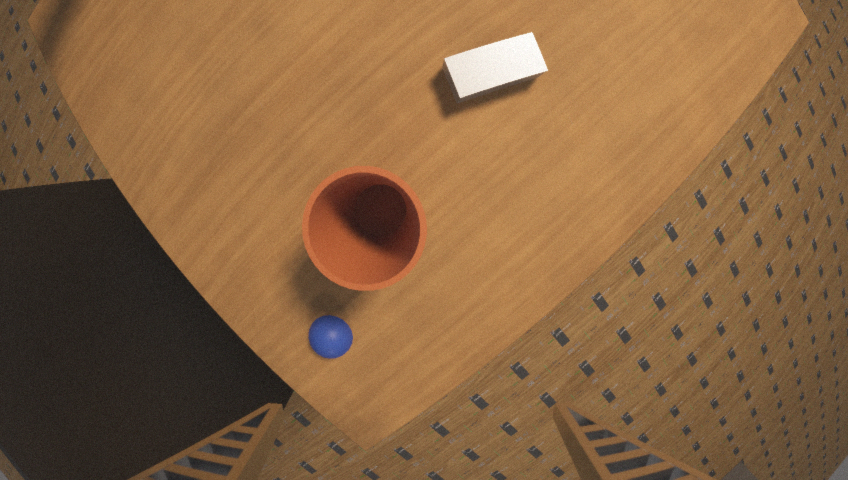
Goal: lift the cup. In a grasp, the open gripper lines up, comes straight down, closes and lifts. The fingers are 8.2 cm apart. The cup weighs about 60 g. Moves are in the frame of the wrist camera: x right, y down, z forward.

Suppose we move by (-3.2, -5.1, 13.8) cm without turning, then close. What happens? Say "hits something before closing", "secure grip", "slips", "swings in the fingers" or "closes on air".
secure grip

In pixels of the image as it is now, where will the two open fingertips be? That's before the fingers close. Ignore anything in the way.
(307, 240) and (435, 240)

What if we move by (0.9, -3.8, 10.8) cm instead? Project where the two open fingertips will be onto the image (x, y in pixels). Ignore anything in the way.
(362, 264) and (510, 263)

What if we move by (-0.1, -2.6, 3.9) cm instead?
(309, 306) and (523, 306)

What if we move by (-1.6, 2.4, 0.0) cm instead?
(247, 467) and (498, 477)

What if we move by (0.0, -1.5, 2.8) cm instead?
(305, 342) and (532, 341)
